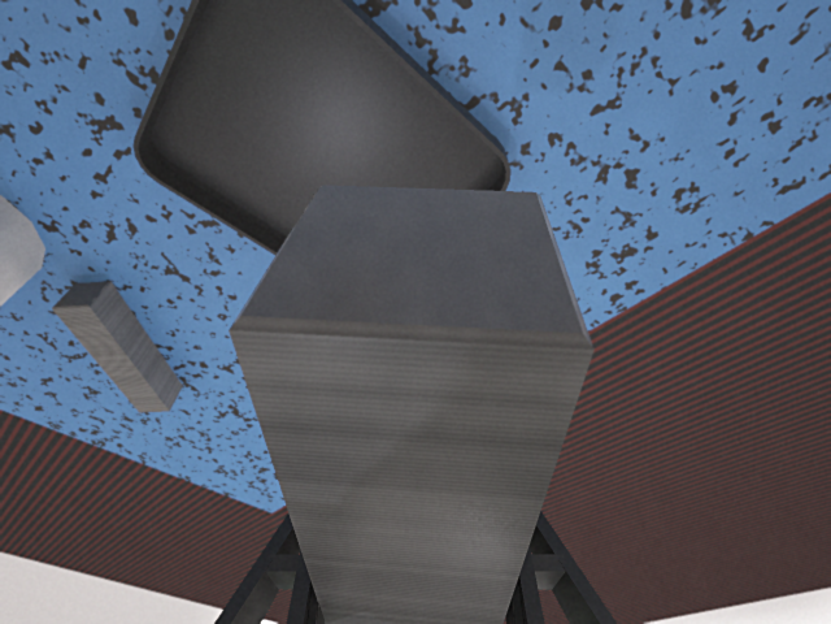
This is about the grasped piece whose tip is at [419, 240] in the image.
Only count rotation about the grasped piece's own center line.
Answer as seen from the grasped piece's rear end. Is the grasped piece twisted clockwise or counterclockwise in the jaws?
Counterclockwise

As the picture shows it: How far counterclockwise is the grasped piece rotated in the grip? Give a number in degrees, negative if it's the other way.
-4.4
